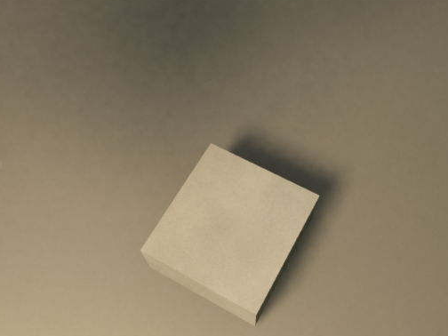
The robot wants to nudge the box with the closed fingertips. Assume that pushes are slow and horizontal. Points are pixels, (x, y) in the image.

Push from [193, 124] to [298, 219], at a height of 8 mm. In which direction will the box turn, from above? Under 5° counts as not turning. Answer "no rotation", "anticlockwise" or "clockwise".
clockwise
